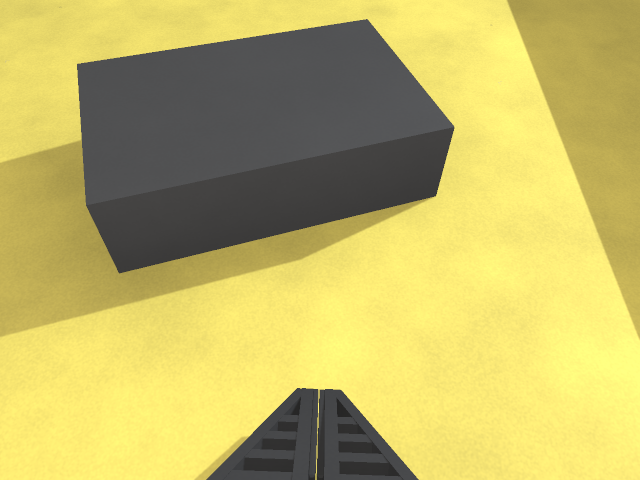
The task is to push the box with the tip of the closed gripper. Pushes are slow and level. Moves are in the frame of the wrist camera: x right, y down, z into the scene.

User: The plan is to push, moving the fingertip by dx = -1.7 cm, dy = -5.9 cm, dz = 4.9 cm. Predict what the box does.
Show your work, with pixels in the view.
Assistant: The push goes from (318, 402) to (268, 179).
In the view, it goes mostly up.
The center of mass is at (258, 130). Projected to the push's height, it's at (260, 151).
The push's line passes through the center of mass.
Pushing up, through the center of mass, slides it with almost no turn.
Answer: It slides along with almost no turn.

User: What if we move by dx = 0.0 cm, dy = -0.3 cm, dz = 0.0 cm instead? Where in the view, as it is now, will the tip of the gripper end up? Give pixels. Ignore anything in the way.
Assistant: (318, 392)
